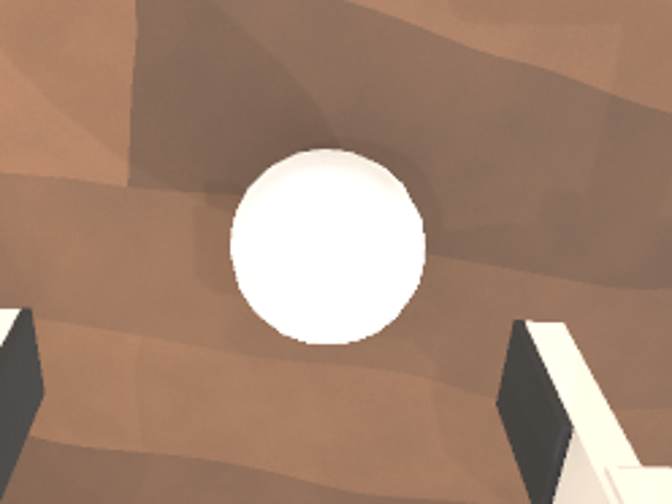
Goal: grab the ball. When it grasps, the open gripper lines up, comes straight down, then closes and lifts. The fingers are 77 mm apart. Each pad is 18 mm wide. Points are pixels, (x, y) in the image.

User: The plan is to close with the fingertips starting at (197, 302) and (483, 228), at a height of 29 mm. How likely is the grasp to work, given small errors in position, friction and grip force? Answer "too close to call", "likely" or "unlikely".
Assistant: likely
